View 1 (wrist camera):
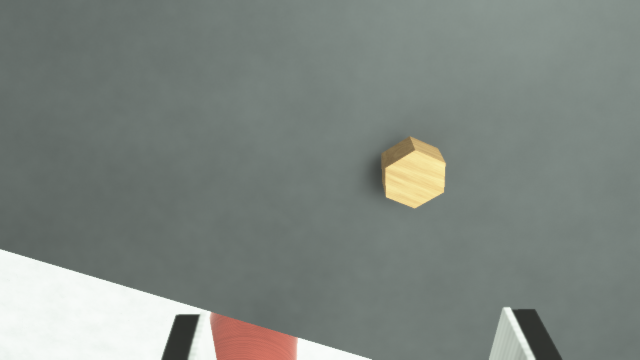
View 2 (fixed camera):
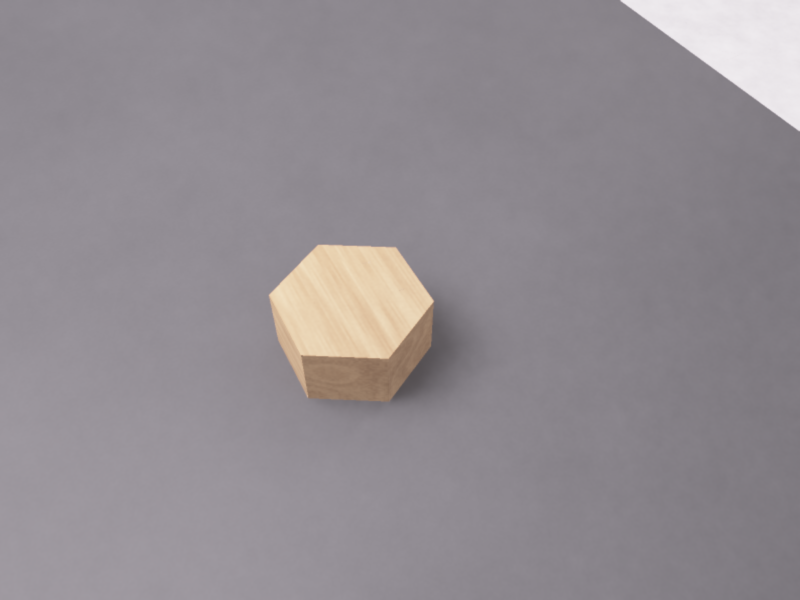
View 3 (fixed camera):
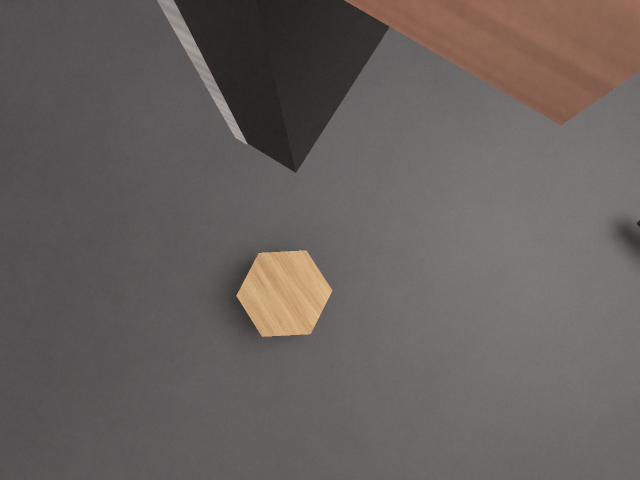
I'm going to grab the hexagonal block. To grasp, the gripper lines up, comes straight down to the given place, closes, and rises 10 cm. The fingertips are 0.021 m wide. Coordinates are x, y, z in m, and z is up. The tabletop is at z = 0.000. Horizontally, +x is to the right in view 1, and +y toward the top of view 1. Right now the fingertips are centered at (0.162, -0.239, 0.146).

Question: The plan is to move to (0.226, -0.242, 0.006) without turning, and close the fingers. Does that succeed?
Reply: No
